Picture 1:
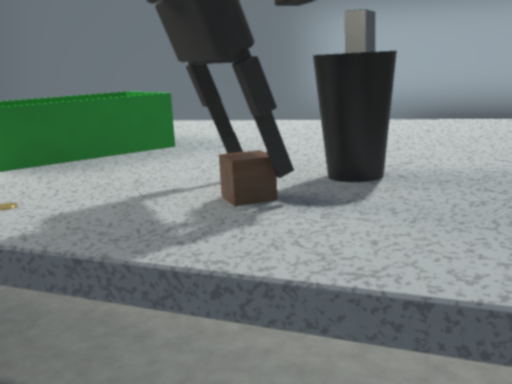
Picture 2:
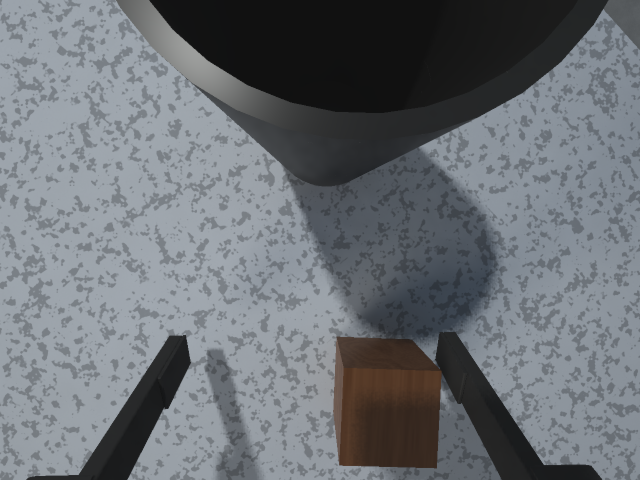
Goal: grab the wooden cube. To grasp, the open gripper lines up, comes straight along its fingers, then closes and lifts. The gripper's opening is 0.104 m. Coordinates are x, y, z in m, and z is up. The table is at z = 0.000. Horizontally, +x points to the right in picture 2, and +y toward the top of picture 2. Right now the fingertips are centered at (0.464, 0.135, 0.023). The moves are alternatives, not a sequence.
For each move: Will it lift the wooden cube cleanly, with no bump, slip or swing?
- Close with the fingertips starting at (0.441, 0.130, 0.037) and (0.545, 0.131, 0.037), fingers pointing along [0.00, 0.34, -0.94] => Yes.
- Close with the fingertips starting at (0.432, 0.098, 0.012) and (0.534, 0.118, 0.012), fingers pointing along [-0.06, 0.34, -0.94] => Yes.
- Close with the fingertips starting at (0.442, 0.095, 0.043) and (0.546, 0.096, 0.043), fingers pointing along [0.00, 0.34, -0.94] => No.
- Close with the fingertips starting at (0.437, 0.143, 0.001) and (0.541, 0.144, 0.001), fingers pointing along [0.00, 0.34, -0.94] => No.
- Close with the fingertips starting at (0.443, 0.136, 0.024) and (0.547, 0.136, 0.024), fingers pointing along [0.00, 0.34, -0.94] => Yes.
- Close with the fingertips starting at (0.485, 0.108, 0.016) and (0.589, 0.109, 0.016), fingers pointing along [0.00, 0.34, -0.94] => No.
